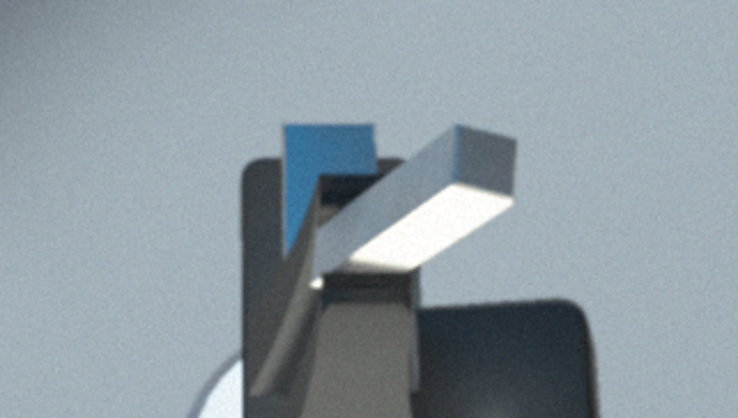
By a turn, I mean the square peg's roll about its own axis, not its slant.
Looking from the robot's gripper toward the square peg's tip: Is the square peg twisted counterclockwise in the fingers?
yes

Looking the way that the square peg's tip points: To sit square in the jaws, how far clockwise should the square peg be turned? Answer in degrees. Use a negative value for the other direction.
7.0

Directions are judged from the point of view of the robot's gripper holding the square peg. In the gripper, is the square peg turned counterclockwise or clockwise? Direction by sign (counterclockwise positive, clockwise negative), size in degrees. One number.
7.0

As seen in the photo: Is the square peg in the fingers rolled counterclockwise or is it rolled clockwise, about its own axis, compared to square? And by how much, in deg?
7.0° clockwise
